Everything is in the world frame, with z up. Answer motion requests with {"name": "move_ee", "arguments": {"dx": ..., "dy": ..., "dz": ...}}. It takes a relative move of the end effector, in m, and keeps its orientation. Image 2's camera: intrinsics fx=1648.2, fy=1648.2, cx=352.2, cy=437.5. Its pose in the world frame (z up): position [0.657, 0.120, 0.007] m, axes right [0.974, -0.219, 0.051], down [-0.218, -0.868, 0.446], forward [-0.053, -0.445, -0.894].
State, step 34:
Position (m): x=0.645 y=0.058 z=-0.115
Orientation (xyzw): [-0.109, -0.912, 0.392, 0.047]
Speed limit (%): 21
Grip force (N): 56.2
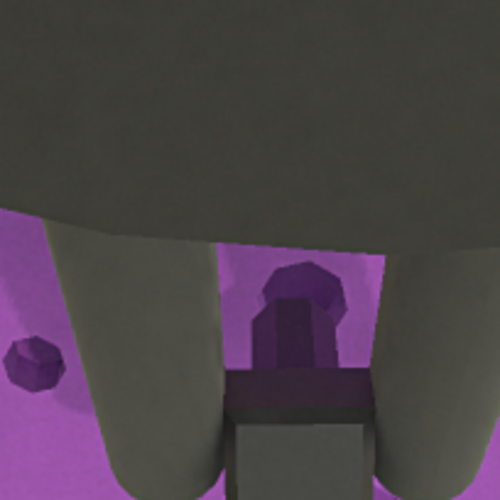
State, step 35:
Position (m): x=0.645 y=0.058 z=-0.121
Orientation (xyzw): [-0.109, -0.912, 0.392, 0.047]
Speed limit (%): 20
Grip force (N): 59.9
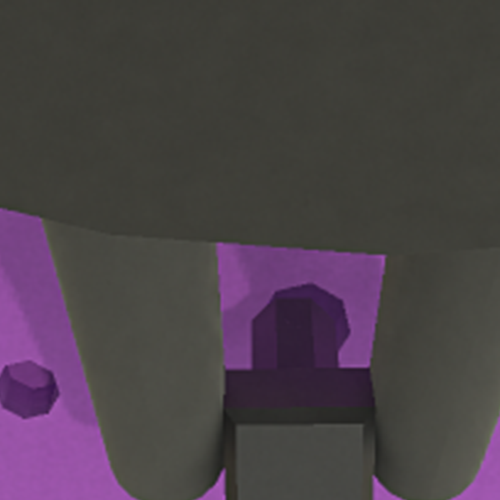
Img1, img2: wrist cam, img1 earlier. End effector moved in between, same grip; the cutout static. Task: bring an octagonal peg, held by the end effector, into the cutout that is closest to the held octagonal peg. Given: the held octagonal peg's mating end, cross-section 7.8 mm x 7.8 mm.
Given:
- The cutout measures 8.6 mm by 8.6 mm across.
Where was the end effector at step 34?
x=0.645 y=0.058 z=-0.115
